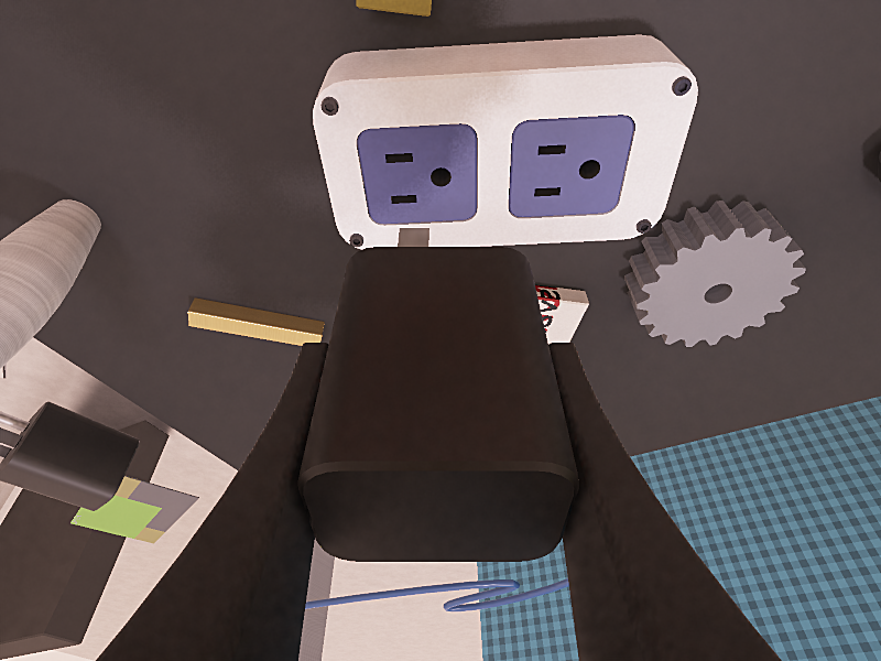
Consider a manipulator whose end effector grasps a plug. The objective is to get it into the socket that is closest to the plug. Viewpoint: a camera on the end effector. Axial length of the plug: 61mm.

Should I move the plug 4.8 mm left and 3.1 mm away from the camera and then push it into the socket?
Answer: Not yet. Swing the plug's back end 2.6° away from the camera, pivoting on its leading end. Twist it 3.0° counterclockwise, as seen from its back end. Then make that move, and slide it straight in.
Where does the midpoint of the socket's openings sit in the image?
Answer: (419, 178)
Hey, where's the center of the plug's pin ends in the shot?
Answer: (438, 255)
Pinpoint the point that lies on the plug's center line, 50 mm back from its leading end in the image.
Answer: (438, 447)
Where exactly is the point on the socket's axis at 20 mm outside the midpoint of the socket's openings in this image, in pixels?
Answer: (418, 218)
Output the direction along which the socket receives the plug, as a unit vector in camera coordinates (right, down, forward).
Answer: [-0.01, -0.70, 0.71]
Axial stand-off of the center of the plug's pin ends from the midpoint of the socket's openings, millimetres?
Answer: 39.1 mm
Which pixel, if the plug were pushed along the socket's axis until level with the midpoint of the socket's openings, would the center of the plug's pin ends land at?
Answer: (437, 168)
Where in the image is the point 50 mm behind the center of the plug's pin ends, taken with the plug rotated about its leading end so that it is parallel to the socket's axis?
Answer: (441, 456)
